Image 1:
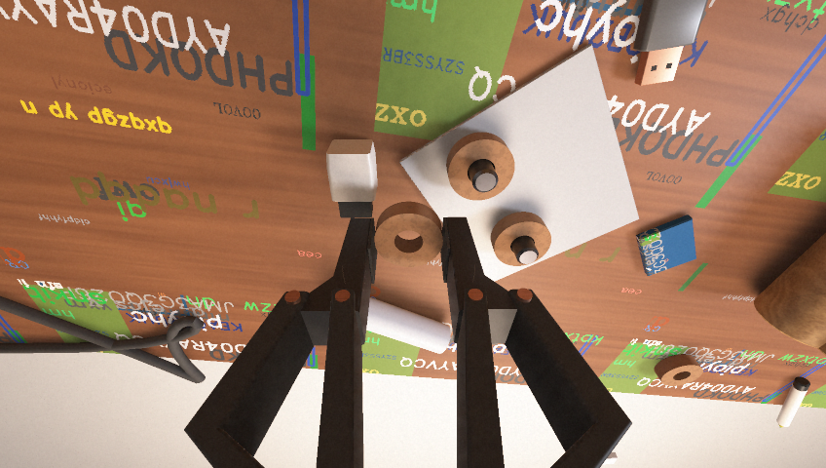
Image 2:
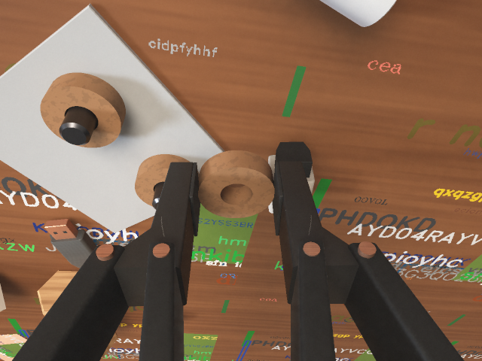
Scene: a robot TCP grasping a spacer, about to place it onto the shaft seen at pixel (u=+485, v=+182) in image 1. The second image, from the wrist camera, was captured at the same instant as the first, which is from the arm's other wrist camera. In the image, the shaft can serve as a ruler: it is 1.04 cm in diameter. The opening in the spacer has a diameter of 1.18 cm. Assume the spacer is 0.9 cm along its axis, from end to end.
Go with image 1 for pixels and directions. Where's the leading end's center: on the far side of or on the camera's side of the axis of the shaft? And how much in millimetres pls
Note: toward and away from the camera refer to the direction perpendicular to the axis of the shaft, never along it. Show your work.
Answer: Image 1: leading end at (409, 228), shaft at (485, 182)
Image 2: leading end at (235, 177), shaft at (164, 207)
Let g be the gap along the axis, d the offset away from image 1's camera, and s the offset to the right in image 1
s ≈ -34.5 mm
In image 1 it looks 5.4 mm out along the axis: 0.5 g + 0.84 d + 0.22 s = 5.4
In image 2 it looks -15.3 mm out along the axis: 0.79 g - 0.55 d + 0.27 s = -15.3
Solving: g = 2.3 mm, d = 14.1 mm
Answer: far side, 14.1 mm
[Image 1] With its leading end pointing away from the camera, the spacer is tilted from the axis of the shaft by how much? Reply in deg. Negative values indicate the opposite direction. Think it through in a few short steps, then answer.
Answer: If it were straight, the spacer would be seen about 36° from end-on
It's seen about 36° from end-on
Its rear end leans 36 - 36 = 0°
Answer: 0
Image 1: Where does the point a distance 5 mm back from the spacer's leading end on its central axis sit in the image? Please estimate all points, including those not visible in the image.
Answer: (408, 236)
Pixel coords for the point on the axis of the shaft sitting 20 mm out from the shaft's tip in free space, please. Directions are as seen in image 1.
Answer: (496, 209)
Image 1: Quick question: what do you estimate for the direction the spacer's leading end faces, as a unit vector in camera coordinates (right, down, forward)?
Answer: [0.01, -0.61, 0.80]
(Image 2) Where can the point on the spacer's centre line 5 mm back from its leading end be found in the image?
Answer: (236, 186)
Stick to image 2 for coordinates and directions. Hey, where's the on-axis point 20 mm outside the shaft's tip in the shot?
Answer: (157, 247)
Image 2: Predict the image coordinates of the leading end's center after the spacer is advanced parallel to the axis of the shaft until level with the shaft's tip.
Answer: (235, 172)
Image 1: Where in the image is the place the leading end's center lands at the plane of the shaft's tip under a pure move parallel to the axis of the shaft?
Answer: (409, 225)
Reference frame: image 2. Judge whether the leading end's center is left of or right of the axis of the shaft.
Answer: right
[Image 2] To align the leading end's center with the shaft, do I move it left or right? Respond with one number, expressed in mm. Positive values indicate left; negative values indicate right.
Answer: 27.7
